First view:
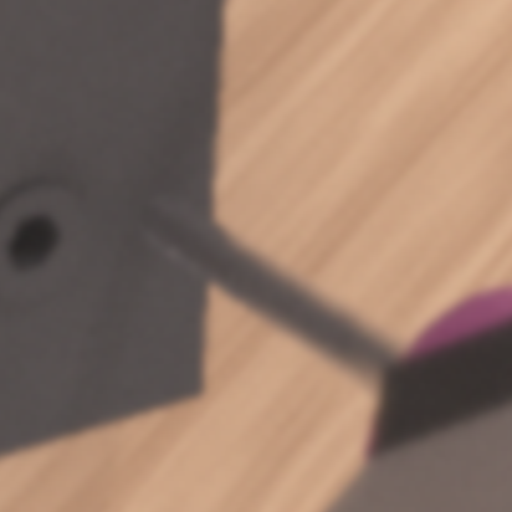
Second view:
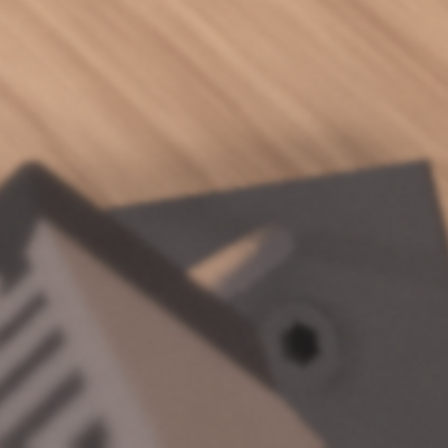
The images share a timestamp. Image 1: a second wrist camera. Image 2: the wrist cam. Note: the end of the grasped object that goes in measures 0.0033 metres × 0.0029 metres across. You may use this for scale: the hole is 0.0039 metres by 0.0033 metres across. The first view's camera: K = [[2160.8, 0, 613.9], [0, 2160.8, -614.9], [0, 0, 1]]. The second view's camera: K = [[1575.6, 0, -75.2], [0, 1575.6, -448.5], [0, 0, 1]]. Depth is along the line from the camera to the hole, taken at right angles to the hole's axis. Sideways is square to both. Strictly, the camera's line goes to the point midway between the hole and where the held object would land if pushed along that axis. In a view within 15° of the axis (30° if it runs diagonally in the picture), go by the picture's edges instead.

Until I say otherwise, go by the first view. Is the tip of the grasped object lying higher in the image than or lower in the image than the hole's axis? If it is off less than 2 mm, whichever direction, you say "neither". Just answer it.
Higher
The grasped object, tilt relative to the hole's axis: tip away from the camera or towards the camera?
Away
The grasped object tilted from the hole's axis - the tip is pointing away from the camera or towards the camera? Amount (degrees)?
8.5° away
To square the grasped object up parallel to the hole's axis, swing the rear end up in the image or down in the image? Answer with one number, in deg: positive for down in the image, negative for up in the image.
0.8
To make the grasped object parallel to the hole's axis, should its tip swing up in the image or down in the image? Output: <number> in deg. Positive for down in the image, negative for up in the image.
-0.8
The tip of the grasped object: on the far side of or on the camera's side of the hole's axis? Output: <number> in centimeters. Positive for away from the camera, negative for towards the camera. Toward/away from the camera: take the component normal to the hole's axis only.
0.66
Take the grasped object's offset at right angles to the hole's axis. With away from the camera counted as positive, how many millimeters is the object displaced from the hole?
6.6 mm
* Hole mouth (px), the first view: [35, 242]
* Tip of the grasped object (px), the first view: [159, 216]
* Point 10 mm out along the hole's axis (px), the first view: [107, 301]
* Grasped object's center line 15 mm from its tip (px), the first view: [256, 280]
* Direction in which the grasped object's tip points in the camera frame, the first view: [-0.57, 0.05, 0.82]
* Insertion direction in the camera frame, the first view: [-0.65, -0.06, 0.76]
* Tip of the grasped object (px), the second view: [278, 240]
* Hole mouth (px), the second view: [299, 344]
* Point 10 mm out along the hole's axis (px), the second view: [277, 357]
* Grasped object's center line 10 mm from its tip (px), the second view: [246, 261]
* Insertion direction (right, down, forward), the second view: [0.39, 0.32, 0.86]
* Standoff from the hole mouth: 0.04 cm
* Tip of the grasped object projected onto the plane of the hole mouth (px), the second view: [278, 240]
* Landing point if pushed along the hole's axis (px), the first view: [157, 214]
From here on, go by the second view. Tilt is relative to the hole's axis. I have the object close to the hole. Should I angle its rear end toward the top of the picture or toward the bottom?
Top
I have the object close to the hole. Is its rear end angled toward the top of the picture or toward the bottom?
Bottom
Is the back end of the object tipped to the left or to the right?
left
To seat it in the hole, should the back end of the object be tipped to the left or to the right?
right
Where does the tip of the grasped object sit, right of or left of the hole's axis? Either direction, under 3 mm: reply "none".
none
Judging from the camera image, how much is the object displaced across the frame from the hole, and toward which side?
1.2 mm toward the left
